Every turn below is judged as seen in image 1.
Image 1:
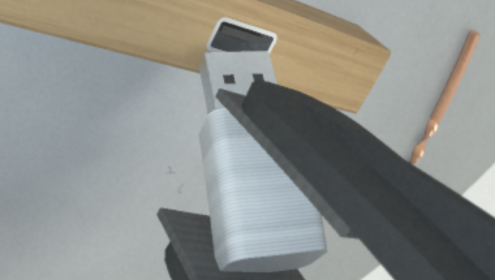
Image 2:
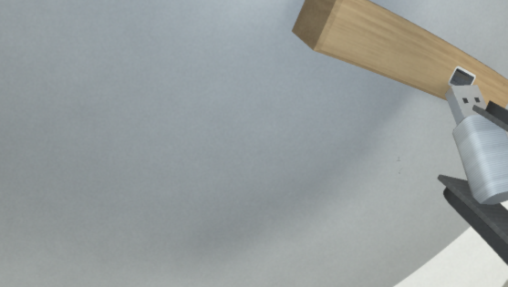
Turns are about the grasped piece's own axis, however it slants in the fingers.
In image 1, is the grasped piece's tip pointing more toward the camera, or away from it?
away
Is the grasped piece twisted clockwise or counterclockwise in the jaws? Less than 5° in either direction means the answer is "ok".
counterclockwise
